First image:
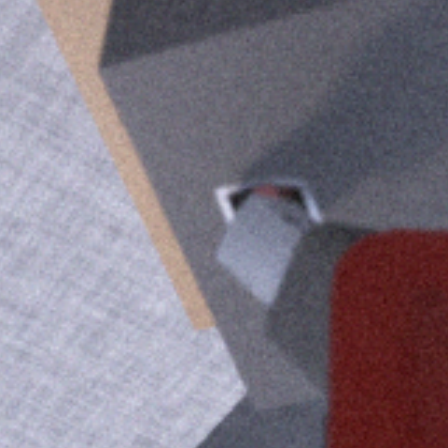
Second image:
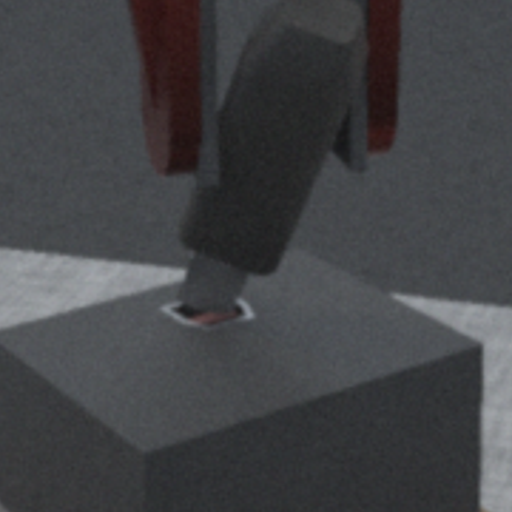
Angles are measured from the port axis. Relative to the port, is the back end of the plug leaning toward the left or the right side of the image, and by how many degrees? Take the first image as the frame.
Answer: Toward the right side, 32.5 degrees
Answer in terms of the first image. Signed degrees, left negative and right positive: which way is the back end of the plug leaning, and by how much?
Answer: +32.5°
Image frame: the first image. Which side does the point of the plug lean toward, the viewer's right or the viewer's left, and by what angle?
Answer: The viewer's left, 32.5°
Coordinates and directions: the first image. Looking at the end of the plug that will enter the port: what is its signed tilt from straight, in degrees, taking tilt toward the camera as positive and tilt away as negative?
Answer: -8.4°
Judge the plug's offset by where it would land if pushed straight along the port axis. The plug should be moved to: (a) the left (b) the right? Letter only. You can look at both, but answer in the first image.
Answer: b
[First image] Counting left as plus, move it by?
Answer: -1.4 mm
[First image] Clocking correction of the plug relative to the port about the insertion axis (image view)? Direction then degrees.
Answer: CW 44.2 deg
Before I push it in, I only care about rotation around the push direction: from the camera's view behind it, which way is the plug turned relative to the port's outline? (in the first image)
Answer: Counterclockwise
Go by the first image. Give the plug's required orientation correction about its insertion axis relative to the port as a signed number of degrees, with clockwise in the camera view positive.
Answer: 44.2°
